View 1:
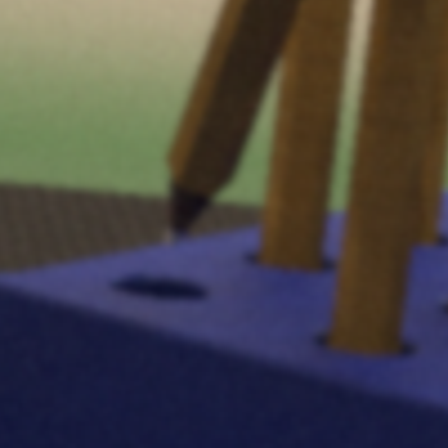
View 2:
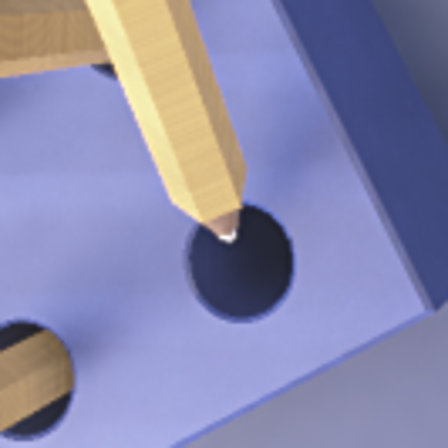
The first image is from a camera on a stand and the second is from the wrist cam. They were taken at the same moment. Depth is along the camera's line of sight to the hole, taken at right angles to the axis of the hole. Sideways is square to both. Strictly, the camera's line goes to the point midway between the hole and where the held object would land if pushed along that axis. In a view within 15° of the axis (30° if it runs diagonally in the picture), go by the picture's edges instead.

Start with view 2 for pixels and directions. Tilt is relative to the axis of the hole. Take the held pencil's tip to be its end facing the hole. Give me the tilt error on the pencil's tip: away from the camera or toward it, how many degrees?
Away from the camera, 21.1°

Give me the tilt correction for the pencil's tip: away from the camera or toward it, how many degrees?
Toward the camera, 21.1°

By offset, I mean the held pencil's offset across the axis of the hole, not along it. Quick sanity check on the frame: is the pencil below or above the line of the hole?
Above

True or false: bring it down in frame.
True

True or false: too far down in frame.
False

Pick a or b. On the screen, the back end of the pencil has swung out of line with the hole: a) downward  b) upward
b

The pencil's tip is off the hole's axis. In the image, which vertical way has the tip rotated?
Down

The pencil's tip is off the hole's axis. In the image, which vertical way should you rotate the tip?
Up

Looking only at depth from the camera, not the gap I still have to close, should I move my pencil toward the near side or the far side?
Toward the far side.

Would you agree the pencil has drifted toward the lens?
Yes
